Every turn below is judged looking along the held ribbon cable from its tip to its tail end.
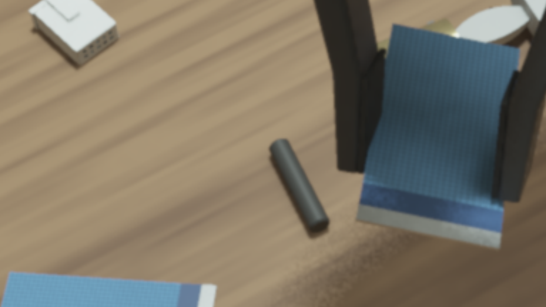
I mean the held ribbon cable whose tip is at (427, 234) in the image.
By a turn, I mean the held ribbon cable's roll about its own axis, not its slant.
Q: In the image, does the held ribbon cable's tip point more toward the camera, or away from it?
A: Toward
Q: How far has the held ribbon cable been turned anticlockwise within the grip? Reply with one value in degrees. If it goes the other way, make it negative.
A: -9.6
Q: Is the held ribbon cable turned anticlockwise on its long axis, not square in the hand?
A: No
